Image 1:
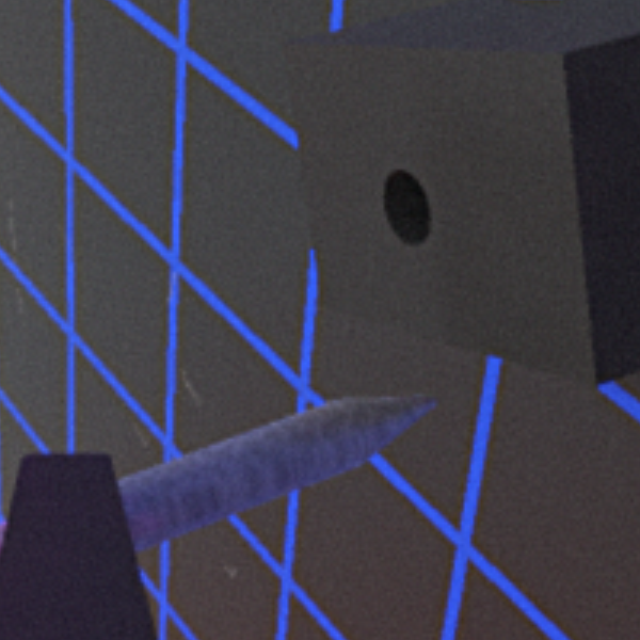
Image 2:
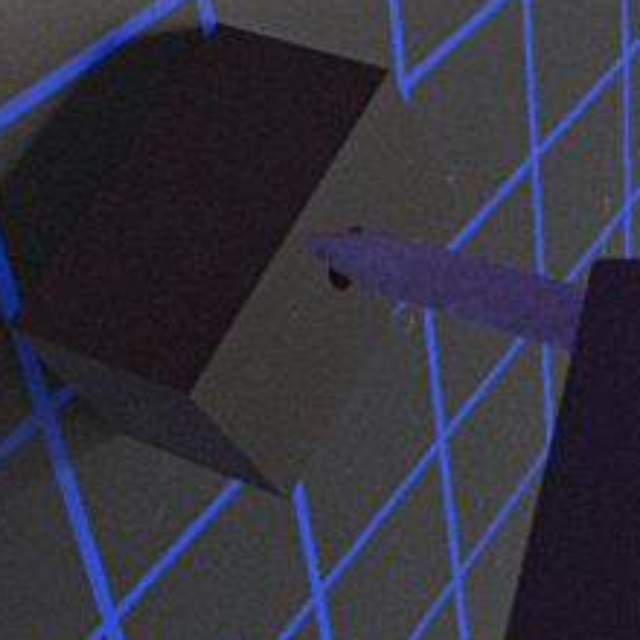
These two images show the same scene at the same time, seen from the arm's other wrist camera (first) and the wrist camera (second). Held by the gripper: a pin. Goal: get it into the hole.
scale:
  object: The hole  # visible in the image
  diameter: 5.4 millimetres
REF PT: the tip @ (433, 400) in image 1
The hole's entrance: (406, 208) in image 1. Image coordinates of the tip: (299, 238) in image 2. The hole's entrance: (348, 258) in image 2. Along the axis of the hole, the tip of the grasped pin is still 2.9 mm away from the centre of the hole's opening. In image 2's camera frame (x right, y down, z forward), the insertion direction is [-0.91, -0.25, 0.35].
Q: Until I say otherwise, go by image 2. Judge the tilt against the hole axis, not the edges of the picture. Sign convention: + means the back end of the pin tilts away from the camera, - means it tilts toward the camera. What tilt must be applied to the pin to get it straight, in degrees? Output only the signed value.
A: +2

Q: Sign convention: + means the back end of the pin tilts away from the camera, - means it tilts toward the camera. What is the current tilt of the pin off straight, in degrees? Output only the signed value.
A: -2

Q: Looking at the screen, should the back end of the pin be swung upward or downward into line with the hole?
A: downward

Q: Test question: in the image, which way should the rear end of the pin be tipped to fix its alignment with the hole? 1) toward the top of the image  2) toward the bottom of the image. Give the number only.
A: 2

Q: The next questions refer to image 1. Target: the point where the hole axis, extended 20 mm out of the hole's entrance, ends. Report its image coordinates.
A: (147, 284)

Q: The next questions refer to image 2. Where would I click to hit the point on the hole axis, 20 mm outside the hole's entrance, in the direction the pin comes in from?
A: (566, 329)

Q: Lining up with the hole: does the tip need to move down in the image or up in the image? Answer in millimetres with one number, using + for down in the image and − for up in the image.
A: 0.3

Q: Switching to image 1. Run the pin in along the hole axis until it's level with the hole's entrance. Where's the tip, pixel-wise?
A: (468, 388)

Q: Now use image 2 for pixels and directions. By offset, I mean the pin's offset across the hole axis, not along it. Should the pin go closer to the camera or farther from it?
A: Farther

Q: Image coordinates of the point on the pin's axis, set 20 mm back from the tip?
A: (539, 308)

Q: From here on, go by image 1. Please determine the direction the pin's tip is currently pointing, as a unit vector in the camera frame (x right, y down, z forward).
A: [0.89, -0.29, 0.36]

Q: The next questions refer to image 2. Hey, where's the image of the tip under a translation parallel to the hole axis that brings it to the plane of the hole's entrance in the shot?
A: (267, 227)

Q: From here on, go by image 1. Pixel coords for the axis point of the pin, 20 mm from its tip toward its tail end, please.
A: (170, 499)
